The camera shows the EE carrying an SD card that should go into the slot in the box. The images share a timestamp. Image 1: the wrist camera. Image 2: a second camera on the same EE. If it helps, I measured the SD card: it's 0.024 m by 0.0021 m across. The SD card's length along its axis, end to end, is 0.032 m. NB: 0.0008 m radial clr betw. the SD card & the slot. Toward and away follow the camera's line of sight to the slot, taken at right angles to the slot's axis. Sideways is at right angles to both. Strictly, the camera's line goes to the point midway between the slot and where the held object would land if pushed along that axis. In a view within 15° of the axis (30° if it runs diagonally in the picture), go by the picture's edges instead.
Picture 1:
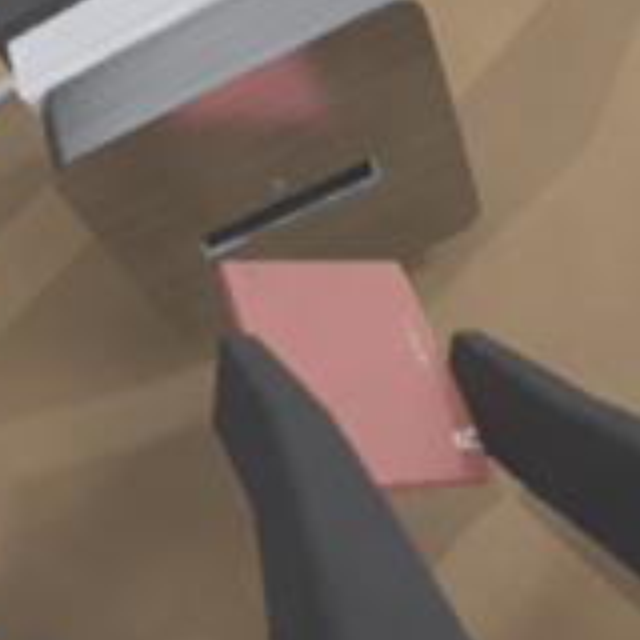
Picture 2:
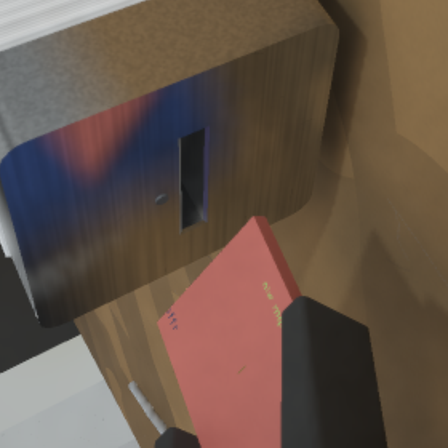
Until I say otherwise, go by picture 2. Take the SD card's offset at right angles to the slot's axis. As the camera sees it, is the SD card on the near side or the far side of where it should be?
the near side
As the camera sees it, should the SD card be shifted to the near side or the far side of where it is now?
the far side
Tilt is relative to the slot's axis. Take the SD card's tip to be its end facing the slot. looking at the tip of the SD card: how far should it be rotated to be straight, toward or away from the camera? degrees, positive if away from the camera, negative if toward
-3°
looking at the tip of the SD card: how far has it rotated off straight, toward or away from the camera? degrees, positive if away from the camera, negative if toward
+3°
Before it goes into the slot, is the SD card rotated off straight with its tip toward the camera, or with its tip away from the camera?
It's rotated with its tip away from the camera.
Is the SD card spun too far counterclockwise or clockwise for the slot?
Clockwise
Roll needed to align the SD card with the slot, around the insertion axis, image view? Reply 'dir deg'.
ccw 35
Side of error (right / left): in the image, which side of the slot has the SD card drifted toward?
Left
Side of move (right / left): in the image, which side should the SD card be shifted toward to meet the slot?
Right
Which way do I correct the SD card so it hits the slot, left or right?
right
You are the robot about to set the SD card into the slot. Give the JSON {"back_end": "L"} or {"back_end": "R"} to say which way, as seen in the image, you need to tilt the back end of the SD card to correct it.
{"back_end": "R"}
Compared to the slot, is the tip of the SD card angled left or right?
Right.
